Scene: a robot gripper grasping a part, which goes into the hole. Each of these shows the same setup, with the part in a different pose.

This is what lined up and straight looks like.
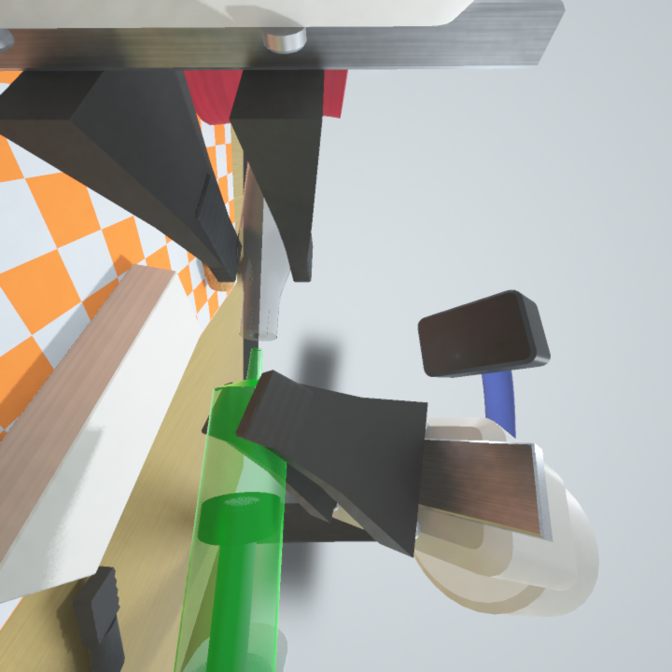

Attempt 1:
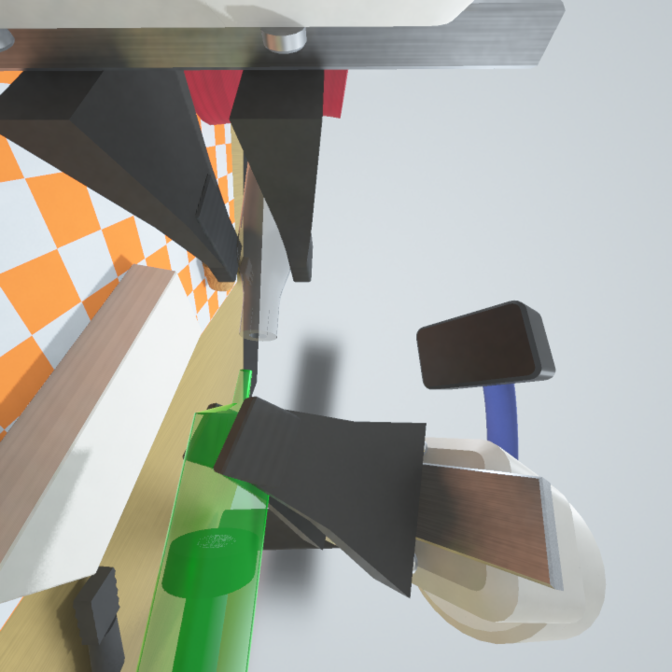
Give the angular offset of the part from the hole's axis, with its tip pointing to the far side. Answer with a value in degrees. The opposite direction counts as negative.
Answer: +1.6
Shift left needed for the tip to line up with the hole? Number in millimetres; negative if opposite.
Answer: -2.4

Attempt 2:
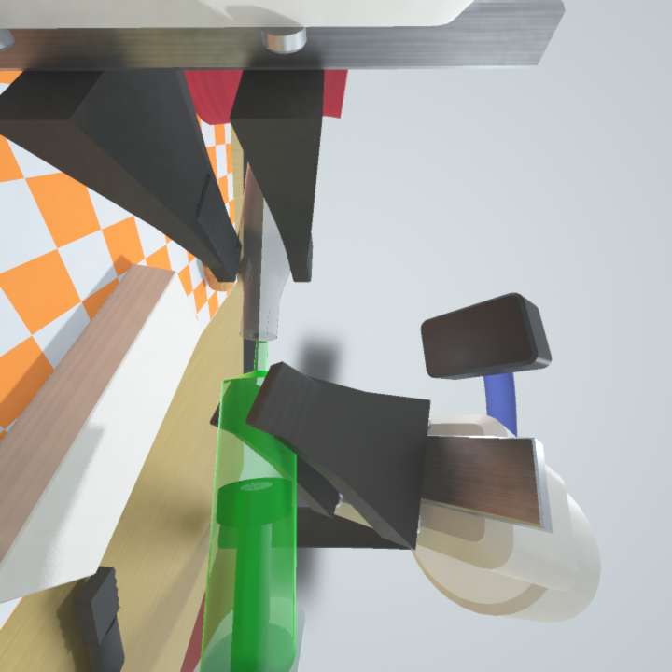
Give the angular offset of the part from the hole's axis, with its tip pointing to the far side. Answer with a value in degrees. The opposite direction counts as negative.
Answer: -1.8
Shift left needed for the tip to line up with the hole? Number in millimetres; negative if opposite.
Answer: +1.2

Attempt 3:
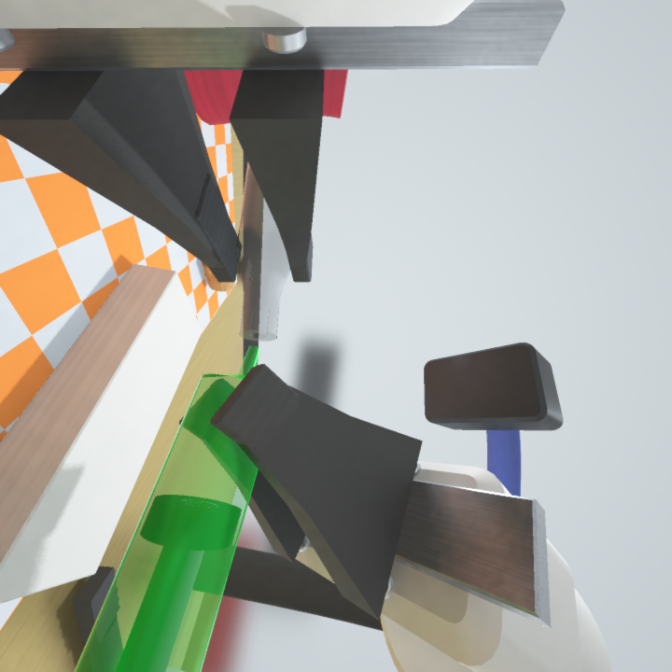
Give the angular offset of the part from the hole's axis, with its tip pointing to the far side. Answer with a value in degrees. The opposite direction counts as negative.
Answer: +6.1
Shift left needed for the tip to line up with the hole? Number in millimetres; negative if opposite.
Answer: -0.6

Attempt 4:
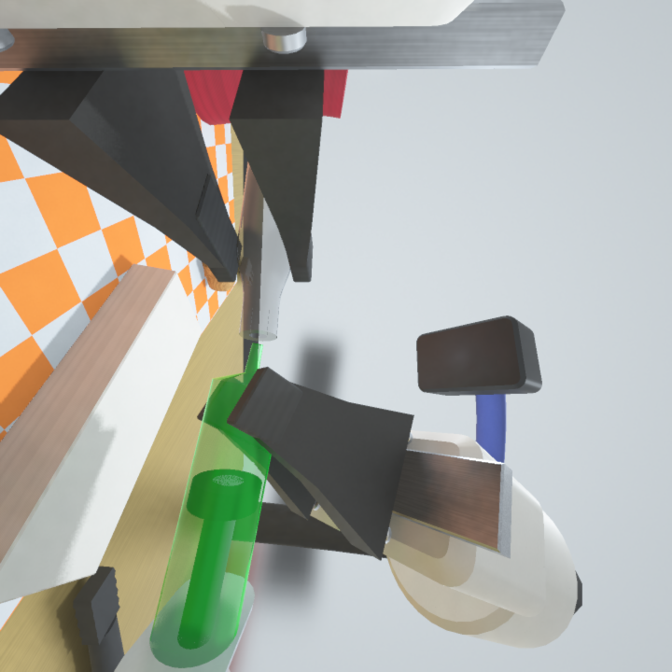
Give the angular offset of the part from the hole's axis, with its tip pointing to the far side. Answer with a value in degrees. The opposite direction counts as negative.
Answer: -9.3

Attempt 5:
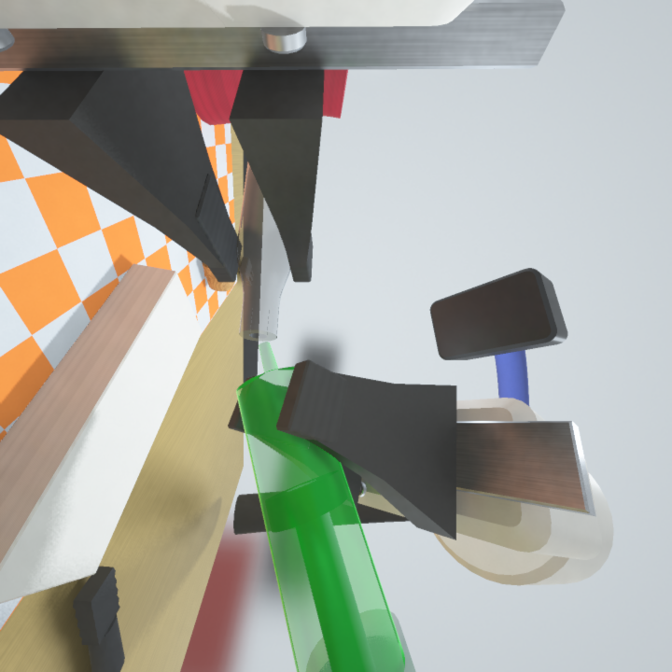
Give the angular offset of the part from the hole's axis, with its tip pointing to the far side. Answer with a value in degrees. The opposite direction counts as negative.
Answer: +10.6
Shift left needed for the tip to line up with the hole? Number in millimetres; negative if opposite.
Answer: +1.8

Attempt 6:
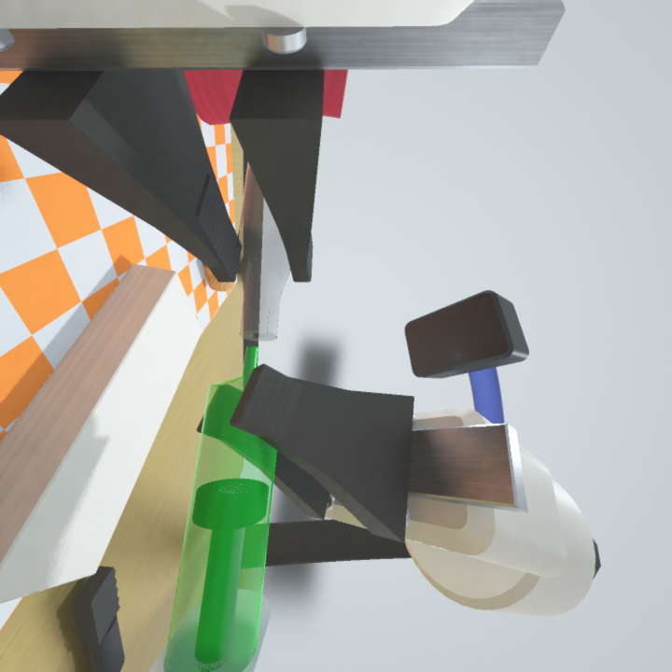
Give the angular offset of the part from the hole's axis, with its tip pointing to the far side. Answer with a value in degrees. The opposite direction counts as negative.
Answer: -5.7
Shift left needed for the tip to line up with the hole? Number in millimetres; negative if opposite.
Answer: -1.3
